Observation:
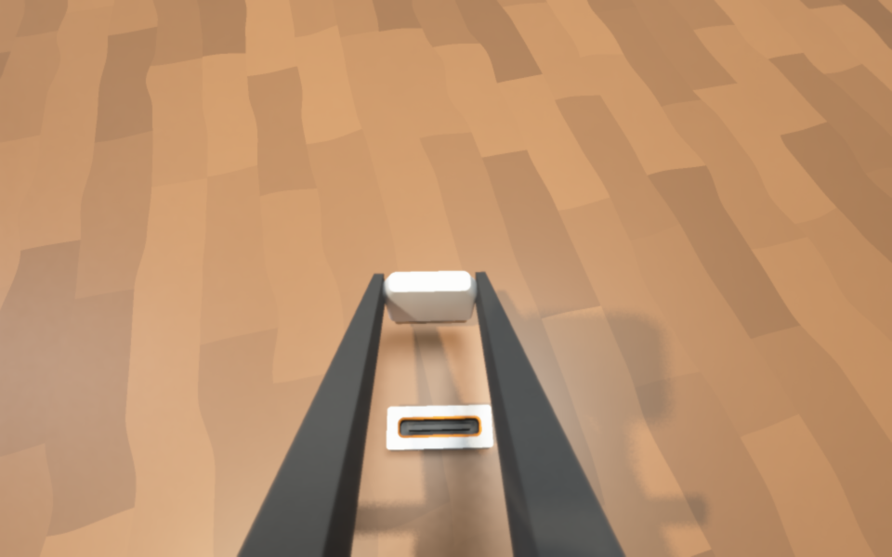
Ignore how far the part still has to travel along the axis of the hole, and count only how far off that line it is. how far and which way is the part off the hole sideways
3.7 mm left
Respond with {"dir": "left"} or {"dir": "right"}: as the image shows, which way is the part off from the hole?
{"dir": "left"}
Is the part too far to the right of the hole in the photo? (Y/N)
N
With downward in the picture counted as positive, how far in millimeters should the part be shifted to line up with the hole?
+43.1 mm
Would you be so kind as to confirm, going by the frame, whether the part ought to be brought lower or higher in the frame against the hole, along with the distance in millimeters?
Lower, 43.1 mm
